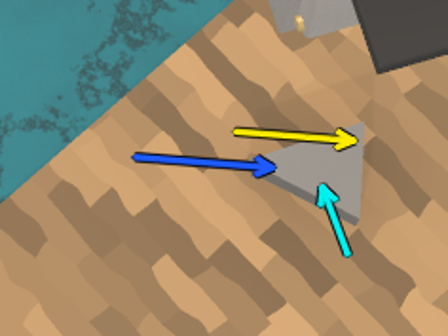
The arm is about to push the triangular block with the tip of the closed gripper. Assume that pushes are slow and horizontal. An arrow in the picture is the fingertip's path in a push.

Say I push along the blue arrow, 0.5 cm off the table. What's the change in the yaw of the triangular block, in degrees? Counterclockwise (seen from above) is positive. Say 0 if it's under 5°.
0
